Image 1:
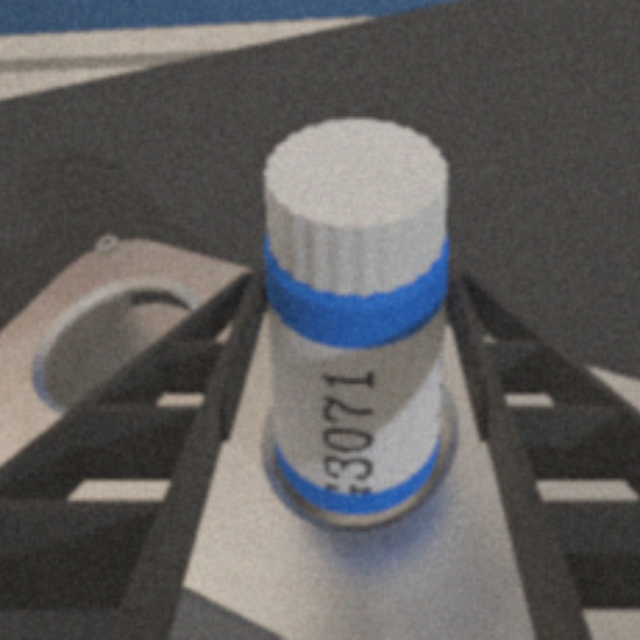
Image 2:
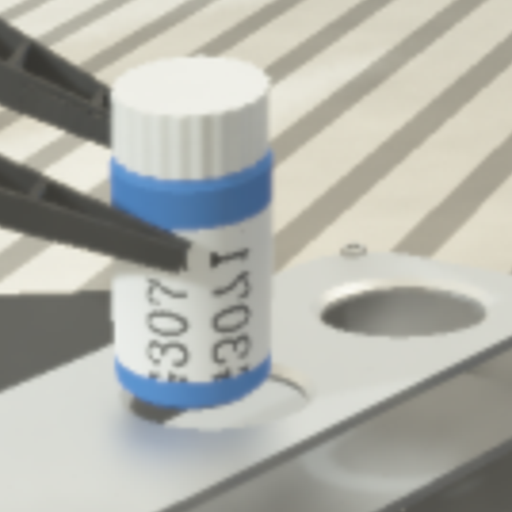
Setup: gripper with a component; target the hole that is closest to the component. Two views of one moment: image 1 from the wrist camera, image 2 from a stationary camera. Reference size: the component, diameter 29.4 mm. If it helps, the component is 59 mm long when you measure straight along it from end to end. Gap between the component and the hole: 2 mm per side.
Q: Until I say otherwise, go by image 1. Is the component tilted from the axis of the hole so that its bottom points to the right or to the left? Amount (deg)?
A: left, 8.1 deg
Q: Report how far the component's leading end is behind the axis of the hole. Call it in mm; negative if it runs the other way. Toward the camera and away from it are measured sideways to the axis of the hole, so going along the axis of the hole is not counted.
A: -4.7
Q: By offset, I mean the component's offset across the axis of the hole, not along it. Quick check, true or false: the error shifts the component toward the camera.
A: True
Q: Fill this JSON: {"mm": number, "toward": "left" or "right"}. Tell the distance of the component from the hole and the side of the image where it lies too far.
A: {"mm": 0.9, "toward": "left"}
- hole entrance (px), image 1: (359, 428)
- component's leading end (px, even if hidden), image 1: (357, 442)
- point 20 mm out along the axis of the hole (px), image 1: (344, 352)
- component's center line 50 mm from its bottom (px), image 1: (356, 216)
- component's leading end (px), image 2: (192, 377)
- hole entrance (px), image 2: (217, 392)
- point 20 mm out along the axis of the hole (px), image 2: (215, 293)
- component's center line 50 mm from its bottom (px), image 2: (190, 133)
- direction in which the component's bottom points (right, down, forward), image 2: [0.11, 0.83, 0.55]
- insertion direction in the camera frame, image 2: [0.10, 0.90, 0.42]
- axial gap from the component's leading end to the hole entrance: 2.8 mm
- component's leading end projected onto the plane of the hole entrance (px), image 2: (193, 391)
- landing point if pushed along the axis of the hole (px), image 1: (359, 452)
